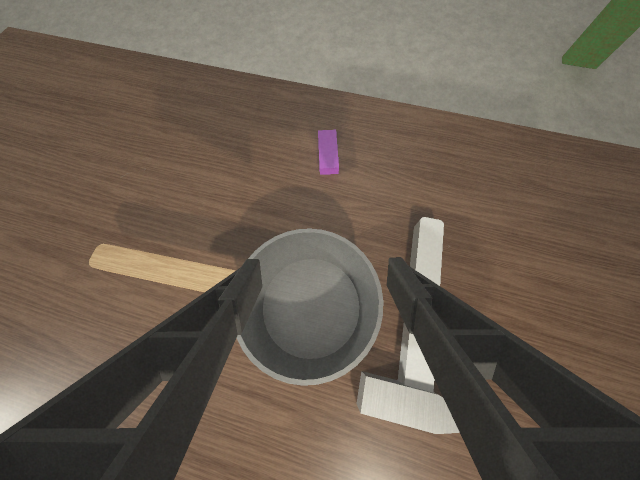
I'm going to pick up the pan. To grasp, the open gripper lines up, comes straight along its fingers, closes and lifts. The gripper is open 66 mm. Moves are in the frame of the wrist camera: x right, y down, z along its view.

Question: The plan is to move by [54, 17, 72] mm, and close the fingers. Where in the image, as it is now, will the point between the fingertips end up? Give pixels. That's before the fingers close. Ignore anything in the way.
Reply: [388, 281]

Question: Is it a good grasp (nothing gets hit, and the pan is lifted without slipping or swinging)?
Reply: No
